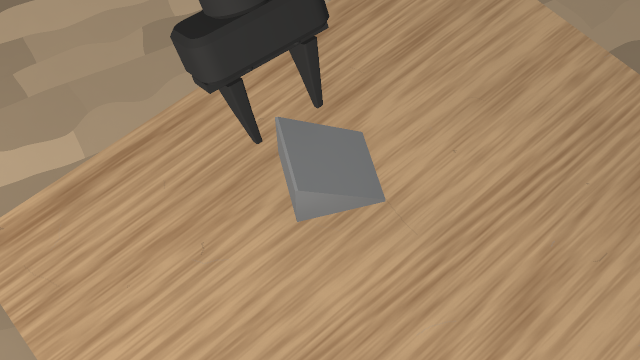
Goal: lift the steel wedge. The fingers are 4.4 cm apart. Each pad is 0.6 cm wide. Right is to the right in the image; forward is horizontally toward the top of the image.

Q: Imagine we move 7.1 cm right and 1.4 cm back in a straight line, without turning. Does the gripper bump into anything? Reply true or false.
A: true
